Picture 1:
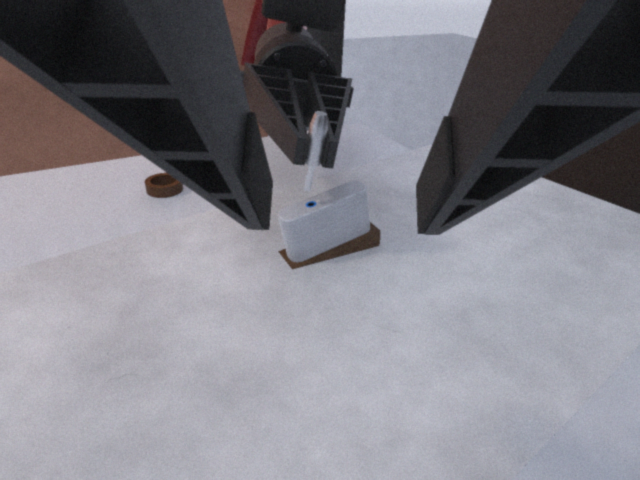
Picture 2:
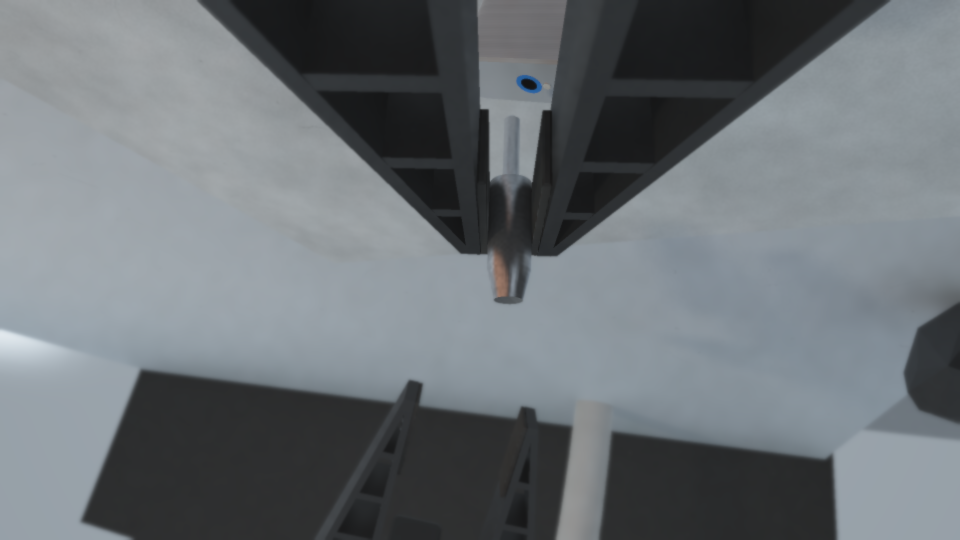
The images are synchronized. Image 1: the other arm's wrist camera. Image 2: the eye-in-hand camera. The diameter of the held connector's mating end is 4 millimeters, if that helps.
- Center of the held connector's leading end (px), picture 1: [307, 190]
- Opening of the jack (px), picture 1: [310, 204]
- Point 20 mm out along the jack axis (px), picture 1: [305, 175]
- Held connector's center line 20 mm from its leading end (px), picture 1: [312, 159]
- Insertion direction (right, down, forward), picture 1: [0.14, 0.79, 0.60]
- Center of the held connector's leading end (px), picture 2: [512, 118]
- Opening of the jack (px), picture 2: [529, 84]
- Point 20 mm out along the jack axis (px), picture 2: [502, 151]
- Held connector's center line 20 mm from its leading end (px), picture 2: [510, 191]
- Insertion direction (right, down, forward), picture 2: [0.35, -0.90, 0.27]
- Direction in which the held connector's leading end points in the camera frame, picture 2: [0.04, -0.94, 0.33]
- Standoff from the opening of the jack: 10.3 mm
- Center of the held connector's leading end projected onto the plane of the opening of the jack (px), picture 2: [525, 84]
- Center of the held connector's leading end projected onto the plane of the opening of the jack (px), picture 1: [309, 205]

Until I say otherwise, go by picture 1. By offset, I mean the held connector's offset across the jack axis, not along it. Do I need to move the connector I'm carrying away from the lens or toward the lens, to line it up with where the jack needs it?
I need to move it away from the lens.

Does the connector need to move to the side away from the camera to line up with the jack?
Yes

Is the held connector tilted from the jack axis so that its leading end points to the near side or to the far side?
Near side

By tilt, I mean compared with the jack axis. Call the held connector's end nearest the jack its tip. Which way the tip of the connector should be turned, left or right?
It should be turned to the right.

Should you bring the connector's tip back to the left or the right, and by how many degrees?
The right, 18°

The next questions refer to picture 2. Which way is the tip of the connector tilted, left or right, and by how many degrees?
Left, 18 degrees
